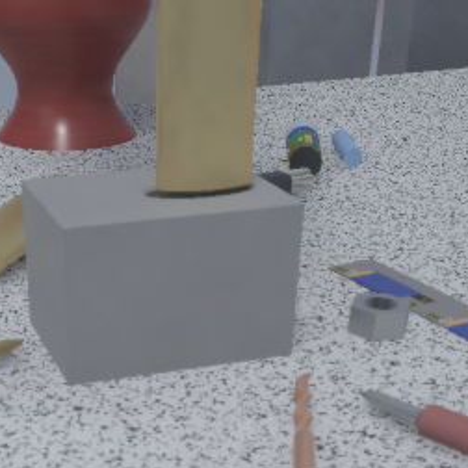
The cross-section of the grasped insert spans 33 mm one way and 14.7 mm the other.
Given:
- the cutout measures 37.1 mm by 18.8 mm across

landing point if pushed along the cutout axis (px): [203, 188]

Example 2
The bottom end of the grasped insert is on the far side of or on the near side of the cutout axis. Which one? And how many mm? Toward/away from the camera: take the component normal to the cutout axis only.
Hard to tell from this view: probably between 3.0 mm to the near side and 7.0 mm to the far side. A closer look or another angle would help.
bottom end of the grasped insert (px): [203, 188]

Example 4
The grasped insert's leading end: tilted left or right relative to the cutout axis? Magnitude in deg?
0°

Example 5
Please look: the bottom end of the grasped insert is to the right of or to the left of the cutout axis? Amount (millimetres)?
right, 1.5 mm

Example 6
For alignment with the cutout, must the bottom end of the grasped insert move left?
yes

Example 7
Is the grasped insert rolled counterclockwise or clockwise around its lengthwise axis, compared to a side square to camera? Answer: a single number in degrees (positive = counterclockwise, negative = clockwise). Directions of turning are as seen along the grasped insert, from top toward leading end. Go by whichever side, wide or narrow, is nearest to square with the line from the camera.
21

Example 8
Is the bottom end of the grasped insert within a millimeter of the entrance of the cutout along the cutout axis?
yes
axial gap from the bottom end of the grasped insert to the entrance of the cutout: 0.2 mm

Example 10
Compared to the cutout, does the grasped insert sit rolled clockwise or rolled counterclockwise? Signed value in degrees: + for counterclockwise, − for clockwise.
0
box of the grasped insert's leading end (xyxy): [159, 181, 247, 194]
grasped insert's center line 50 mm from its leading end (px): [209, 20]
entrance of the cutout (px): [199, 188]
